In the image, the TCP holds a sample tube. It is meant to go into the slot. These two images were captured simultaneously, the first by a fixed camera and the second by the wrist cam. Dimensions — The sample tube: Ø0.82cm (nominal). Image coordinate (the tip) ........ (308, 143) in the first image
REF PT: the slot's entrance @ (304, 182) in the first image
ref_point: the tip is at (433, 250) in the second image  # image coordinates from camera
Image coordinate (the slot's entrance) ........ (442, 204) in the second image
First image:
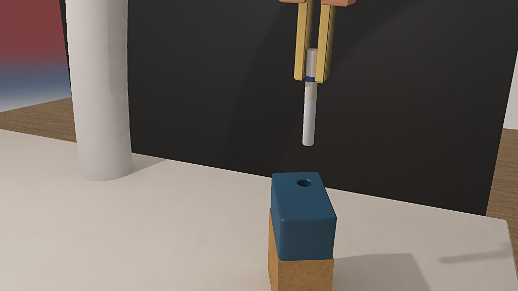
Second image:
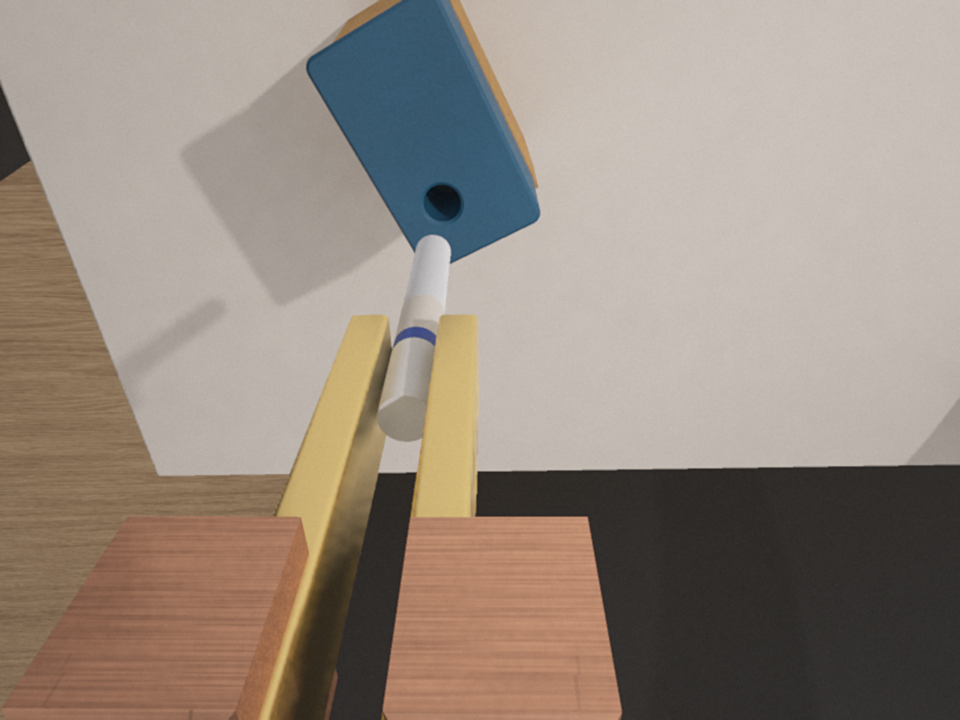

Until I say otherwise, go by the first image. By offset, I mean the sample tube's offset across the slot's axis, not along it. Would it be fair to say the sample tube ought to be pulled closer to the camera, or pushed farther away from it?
pulled
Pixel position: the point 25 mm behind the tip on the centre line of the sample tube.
(309, 111)
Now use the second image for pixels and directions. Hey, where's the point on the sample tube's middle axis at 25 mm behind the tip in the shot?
(426, 293)
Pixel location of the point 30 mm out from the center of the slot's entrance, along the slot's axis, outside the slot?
(433, 240)
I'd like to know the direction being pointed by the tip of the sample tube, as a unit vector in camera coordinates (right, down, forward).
[0.00, -0.50, 0.86]
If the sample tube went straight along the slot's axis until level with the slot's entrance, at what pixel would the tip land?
(442, 209)
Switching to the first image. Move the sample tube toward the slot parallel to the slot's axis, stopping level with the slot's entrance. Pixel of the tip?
(305, 181)
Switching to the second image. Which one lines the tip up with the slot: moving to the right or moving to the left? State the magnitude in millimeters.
left, 0.4 mm
